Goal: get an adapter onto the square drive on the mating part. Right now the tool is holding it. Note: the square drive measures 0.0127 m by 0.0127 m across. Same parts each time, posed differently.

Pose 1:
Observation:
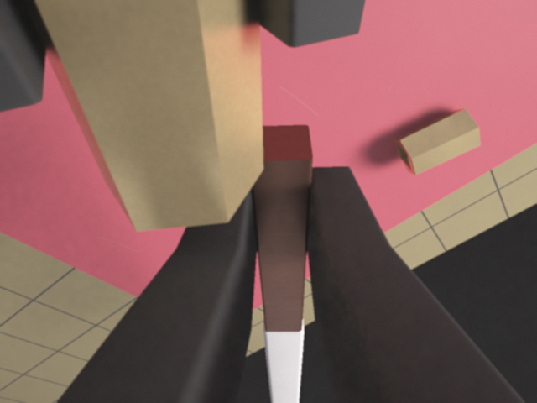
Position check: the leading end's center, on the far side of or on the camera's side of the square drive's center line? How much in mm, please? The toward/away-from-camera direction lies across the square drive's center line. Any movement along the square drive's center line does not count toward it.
11.6 mm to the camera's side
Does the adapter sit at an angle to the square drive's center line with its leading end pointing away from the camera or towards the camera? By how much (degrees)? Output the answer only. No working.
1 deg away
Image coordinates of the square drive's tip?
[279, 141]
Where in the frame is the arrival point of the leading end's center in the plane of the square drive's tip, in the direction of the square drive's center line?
[189, 190]

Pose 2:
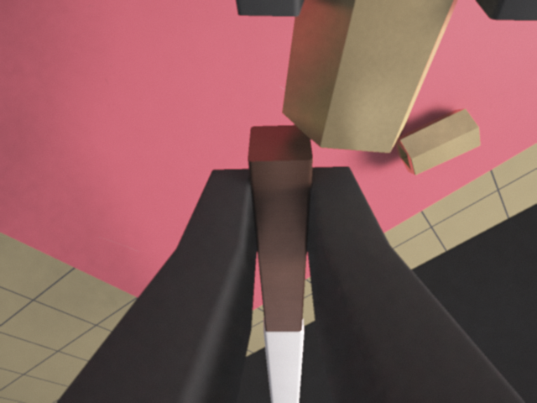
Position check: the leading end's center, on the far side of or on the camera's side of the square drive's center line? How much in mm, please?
6.2 mm to the far side
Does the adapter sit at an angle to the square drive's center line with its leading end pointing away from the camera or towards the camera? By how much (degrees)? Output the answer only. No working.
1 deg towards
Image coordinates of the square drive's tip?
[279, 141]
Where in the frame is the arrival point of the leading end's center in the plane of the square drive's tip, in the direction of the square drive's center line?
[343, 127]

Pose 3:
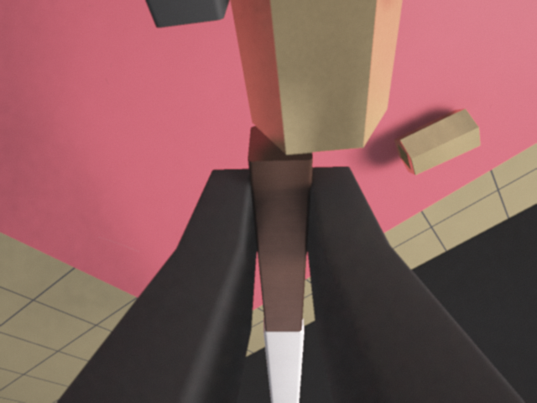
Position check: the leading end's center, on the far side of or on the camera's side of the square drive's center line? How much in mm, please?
1.8 mm to the far side
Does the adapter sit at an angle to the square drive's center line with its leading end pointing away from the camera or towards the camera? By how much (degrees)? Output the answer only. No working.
1 deg away
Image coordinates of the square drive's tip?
[279, 141]
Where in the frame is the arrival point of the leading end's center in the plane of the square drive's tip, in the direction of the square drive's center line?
[316, 137]

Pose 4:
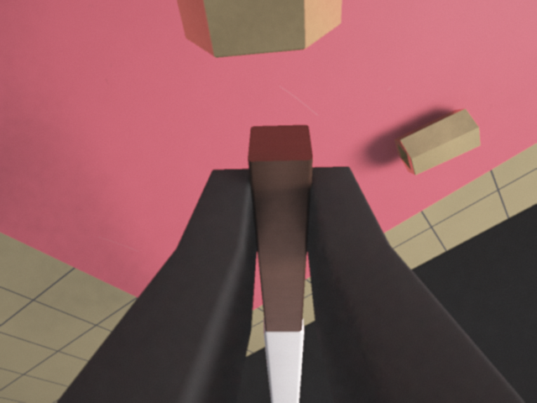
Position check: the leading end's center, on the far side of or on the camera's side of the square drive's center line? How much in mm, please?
2.9 mm to the far side
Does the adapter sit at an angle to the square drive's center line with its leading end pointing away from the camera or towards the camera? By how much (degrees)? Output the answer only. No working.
3 deg towards
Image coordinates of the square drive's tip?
[279, 141]
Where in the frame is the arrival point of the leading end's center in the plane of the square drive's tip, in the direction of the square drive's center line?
[267, 134]

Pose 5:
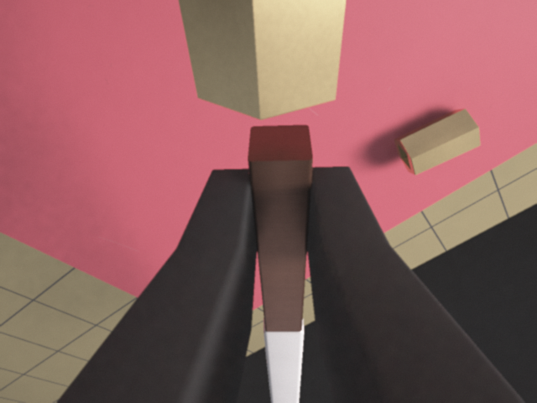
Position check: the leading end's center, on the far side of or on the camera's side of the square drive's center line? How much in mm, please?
0.1 mm to the far side
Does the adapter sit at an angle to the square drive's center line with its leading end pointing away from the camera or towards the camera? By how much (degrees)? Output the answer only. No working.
0 deg
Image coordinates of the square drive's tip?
[279, 141]
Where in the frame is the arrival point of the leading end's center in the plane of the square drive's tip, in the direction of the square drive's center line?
[271, 141]

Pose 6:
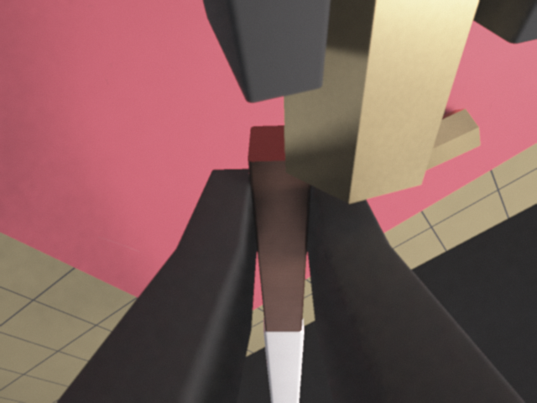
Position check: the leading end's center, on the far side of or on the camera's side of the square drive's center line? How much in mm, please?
5.3 mm to the camera's side
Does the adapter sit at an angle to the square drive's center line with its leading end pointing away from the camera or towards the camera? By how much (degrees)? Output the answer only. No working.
2 deg towards
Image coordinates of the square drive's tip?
[279, 141]
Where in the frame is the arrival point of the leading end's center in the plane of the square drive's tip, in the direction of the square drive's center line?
[351, 161]

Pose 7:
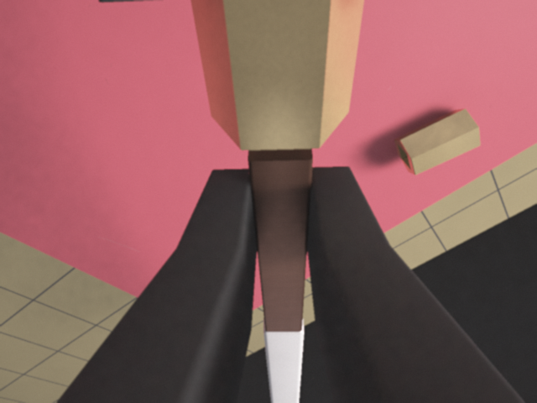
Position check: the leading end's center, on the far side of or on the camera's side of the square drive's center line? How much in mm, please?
0.0 mm
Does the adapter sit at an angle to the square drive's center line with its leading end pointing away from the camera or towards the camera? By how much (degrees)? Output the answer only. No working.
0 deg
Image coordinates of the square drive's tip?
[279, 141]
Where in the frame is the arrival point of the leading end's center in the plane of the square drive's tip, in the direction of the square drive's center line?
[279, 141]

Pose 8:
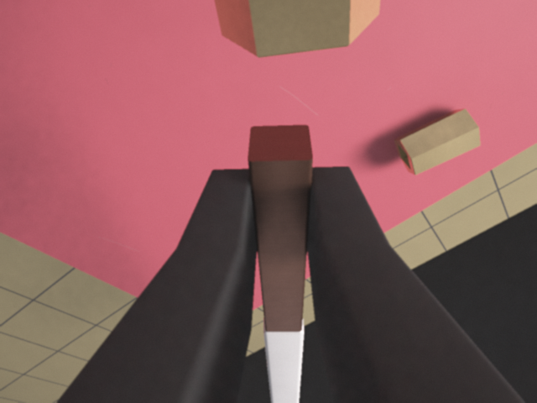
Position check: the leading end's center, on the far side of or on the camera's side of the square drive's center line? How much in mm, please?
3.2 mm to the far side
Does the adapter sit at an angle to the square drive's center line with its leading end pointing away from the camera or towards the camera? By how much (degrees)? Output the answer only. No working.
0 deg
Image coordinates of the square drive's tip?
[279, 141]
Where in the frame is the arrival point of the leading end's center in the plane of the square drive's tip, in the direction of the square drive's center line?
[296, 132]
